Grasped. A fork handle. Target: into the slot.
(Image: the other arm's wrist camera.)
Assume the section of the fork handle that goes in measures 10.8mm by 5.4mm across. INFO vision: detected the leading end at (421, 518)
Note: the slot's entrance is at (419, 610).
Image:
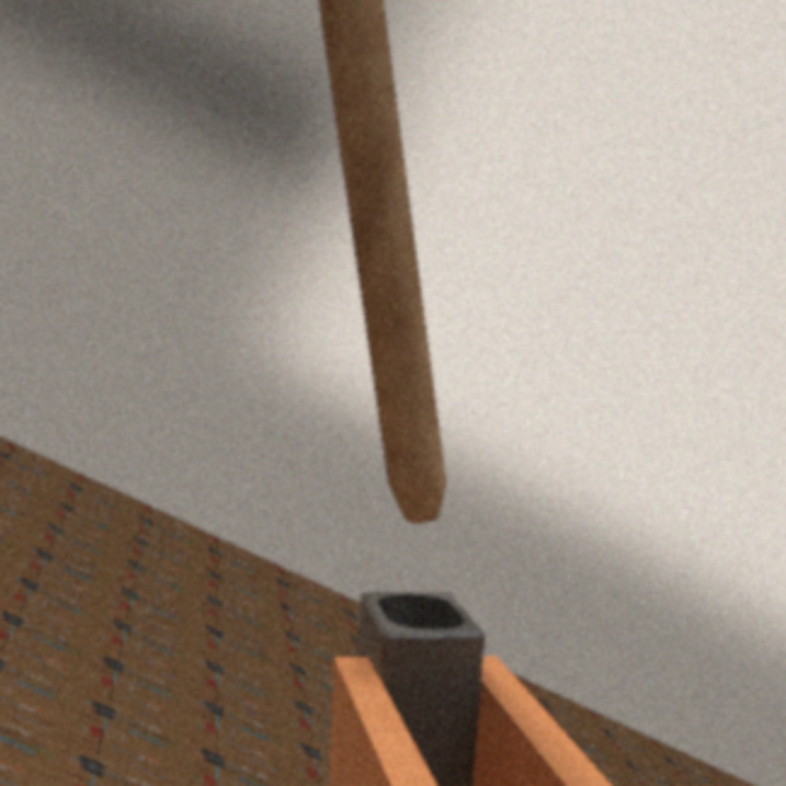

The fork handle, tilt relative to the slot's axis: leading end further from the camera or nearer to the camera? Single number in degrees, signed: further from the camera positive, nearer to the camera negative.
-1.0

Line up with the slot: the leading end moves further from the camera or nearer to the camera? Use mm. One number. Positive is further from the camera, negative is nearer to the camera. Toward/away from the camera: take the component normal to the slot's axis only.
-5.6

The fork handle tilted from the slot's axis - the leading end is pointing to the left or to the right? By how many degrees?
Right, 11.3°

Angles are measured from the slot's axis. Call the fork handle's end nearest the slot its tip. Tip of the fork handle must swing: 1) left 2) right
1

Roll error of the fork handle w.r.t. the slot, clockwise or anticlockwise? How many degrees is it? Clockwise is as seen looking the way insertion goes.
Clockwise, 0.2°

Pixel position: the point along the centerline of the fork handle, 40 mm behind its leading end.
(368, 137)

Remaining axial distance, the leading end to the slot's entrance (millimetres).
9.1 mm

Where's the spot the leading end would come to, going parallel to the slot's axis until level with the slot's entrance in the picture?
(415, 596)
